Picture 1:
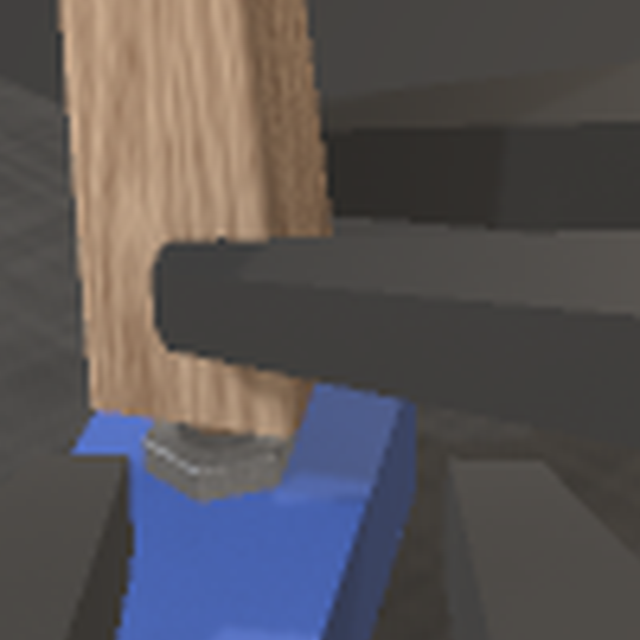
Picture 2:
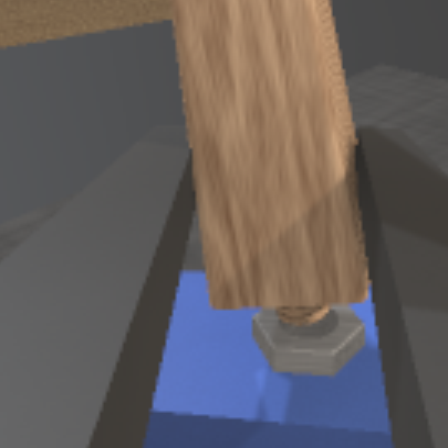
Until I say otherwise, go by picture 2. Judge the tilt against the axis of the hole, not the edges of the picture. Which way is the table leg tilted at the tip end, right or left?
Right
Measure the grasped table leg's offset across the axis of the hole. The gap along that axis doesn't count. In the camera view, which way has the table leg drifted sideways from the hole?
To the left
